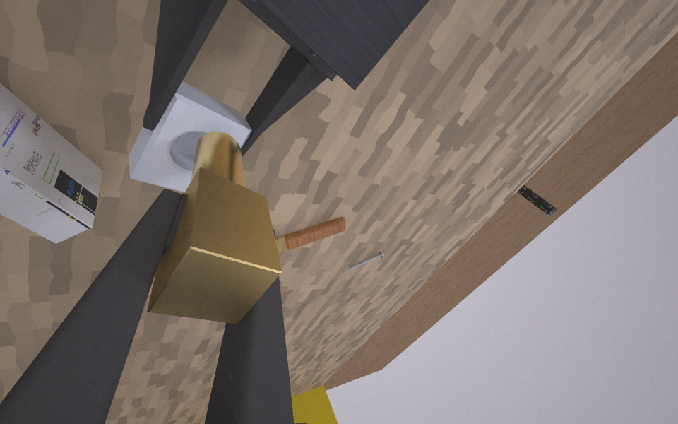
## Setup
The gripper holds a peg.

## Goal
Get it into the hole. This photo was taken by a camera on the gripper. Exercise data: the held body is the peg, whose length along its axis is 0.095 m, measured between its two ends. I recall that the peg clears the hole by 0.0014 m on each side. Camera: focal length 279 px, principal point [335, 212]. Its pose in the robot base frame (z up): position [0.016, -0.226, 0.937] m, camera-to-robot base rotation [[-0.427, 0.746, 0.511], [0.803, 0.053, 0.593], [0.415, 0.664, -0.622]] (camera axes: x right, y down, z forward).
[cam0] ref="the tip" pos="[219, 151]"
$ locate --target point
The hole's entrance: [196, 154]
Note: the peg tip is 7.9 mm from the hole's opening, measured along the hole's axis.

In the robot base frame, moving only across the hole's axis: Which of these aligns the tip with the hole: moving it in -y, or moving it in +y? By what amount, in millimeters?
8.8 mm -y
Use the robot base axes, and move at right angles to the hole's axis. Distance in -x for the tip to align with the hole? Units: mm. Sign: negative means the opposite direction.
-8.3
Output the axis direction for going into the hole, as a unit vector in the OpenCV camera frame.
[-0.46, -0.67, 0.58]
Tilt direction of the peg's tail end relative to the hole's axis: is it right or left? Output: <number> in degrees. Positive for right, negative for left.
-10
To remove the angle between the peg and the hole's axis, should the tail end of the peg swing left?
no
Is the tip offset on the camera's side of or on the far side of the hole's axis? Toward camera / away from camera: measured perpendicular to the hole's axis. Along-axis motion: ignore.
camera's side
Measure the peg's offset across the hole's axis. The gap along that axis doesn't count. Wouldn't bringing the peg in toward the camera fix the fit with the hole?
No
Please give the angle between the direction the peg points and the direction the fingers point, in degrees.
27
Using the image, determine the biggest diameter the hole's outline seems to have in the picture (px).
50
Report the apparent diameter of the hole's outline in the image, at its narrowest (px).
39
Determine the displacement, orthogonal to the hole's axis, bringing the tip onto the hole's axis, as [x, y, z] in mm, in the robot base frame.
[8.3, -8.8, 0.5]
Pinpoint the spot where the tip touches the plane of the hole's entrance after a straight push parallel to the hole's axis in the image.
[216, 144]
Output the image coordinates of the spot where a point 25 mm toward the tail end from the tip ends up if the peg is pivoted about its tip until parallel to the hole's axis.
[229, 179]
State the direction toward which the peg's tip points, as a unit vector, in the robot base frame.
[0.06, 0.16, -0.99]
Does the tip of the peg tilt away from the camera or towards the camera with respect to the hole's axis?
away
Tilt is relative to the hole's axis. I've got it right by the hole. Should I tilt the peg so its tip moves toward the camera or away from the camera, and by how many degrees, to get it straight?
Tip toward the camera, 9°
